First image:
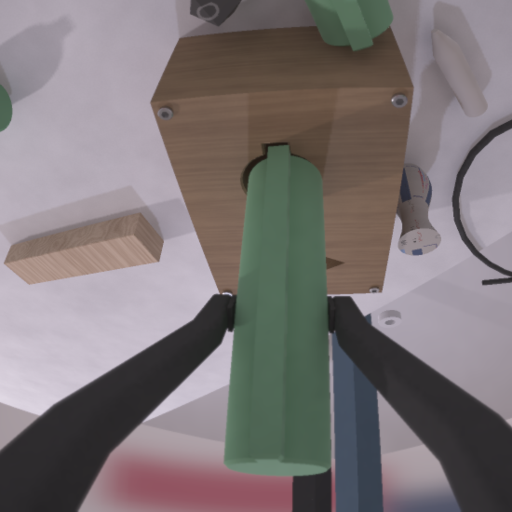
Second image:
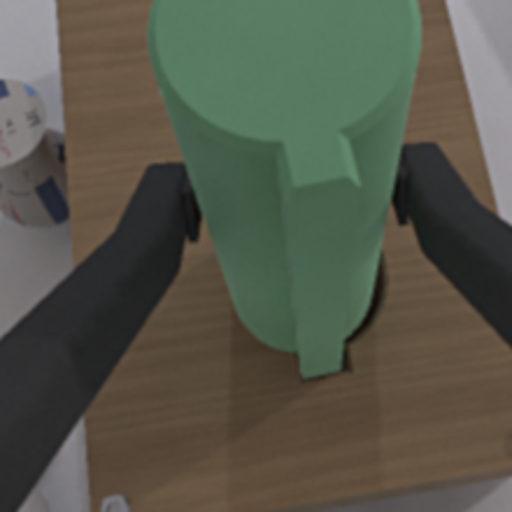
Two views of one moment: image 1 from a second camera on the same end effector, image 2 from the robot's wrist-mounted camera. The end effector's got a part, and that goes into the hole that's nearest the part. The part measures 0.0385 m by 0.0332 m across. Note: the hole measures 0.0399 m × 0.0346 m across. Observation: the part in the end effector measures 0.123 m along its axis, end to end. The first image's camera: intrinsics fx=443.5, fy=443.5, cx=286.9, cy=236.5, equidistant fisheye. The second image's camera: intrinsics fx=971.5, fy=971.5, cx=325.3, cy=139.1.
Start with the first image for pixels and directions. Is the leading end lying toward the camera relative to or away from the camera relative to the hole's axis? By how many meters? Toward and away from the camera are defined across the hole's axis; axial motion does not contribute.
Toward, 0.0012 m
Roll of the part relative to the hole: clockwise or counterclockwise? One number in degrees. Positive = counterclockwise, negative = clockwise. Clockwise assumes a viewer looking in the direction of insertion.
3
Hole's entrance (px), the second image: (311,278)
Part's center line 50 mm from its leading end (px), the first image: (282,274)
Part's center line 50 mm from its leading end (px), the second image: (297,216)
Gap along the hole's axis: 0.0001 m
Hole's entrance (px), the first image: (280,182)
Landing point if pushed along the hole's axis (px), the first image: (285,180)
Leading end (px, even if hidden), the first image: (285,181)
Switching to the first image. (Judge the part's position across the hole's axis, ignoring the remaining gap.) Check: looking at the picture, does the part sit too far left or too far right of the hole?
Too far right
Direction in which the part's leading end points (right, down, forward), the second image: [-0.01, 0.39, 0.92]
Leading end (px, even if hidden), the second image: (301,283)
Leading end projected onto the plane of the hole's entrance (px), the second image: (301,283)
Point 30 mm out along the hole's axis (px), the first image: (278,234)
